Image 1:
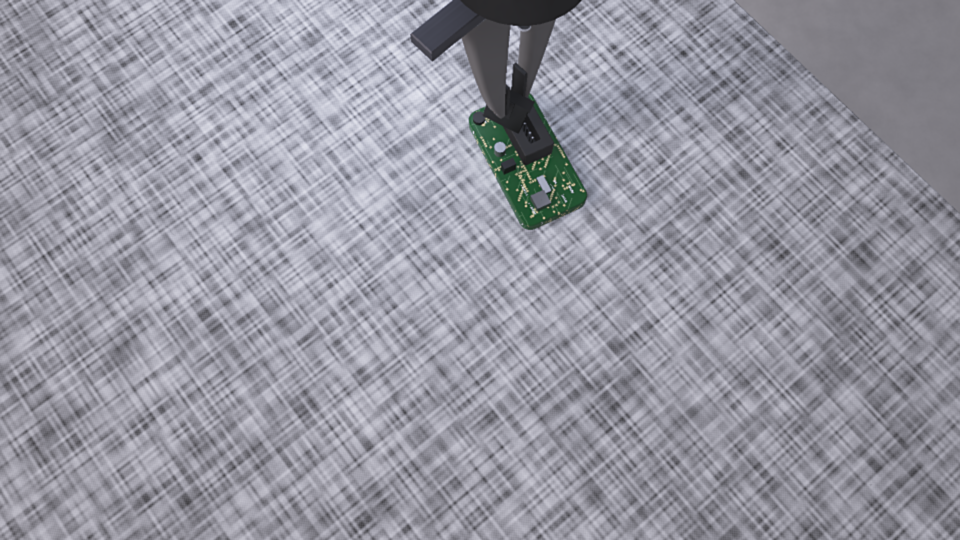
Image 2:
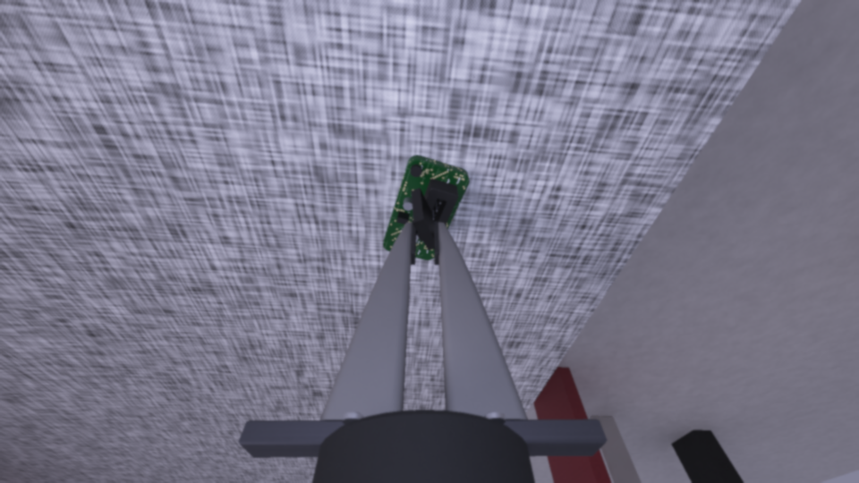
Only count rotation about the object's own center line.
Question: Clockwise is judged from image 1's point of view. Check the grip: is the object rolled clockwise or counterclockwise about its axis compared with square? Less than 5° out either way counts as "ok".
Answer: counterclockwise
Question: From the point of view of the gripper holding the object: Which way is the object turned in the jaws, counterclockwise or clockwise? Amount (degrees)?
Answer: 21.2° counterclockwise
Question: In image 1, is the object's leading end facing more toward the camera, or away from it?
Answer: away
